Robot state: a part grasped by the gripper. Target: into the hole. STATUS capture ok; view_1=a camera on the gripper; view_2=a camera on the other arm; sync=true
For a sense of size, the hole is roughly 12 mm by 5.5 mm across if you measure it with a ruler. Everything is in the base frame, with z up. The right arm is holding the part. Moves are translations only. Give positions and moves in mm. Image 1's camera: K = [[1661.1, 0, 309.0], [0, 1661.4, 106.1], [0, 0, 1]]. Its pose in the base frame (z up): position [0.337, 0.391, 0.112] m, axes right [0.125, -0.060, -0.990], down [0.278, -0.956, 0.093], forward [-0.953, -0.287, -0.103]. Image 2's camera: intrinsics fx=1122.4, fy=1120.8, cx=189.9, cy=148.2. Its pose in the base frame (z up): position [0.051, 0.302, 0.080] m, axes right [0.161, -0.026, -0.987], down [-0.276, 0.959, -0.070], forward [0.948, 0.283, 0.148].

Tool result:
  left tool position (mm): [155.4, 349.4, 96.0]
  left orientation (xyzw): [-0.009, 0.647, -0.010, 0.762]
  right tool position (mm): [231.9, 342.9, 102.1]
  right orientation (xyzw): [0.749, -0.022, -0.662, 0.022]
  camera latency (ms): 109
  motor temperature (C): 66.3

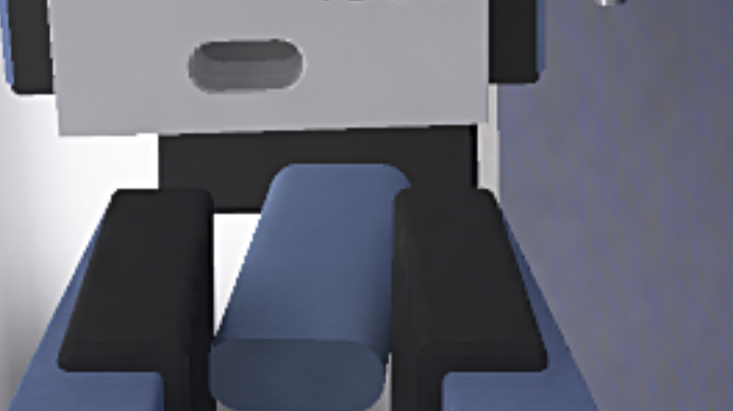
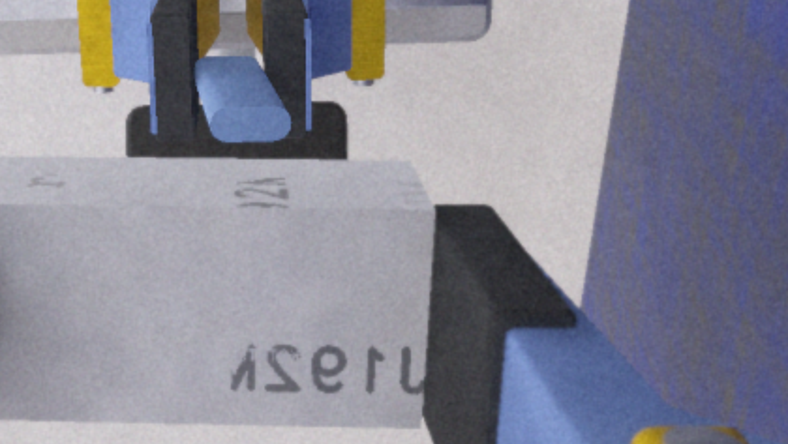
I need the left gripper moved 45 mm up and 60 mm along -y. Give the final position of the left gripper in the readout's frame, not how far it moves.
[155.4, 289.4, 141.0]

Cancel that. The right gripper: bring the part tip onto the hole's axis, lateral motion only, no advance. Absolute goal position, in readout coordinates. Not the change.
[230.8, 343.5, 111.2]
